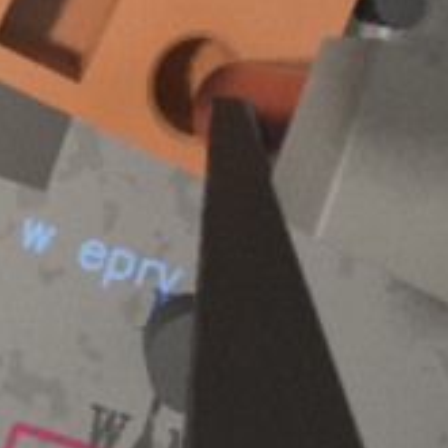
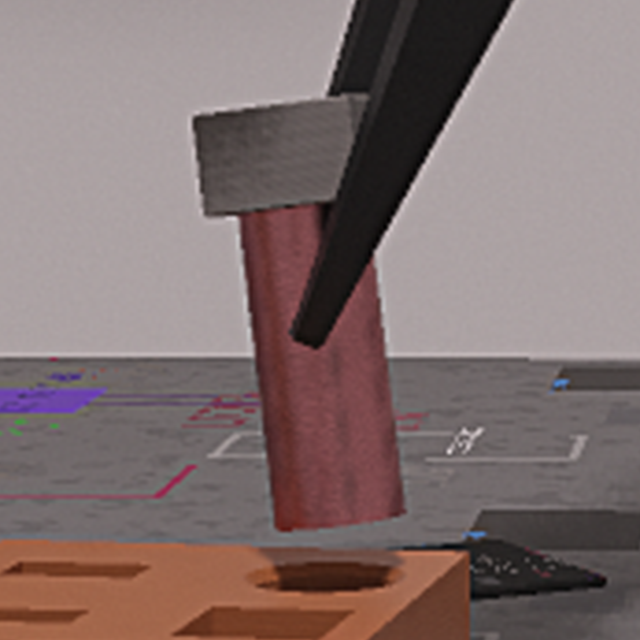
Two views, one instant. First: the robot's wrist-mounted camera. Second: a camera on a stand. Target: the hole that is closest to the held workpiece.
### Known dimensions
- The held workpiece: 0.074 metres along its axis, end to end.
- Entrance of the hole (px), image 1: [203, 88]
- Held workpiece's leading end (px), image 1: [238, 112]
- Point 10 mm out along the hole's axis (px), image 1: [212, 95]
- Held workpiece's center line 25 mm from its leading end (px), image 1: [283, 127]
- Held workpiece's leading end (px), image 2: [340, 521]
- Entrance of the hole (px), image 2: [325, 577]
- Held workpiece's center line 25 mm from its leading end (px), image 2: [323, 380]
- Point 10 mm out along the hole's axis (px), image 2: [324, 520]
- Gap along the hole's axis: 8.5 mm
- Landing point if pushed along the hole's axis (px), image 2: [341, 568]
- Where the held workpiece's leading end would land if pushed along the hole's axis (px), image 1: [229, 105]

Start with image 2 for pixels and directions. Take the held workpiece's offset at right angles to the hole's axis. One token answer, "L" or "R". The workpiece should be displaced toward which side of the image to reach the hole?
L

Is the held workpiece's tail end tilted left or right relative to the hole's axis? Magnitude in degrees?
6° left

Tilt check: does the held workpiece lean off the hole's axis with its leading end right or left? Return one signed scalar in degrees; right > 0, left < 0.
6

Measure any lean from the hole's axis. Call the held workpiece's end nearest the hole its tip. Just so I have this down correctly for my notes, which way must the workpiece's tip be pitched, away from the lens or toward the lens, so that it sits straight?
Away

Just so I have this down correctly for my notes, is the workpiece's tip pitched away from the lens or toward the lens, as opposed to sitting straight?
Toward

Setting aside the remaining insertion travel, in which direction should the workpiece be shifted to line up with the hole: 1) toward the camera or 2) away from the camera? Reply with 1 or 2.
1

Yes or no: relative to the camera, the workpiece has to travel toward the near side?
Yes
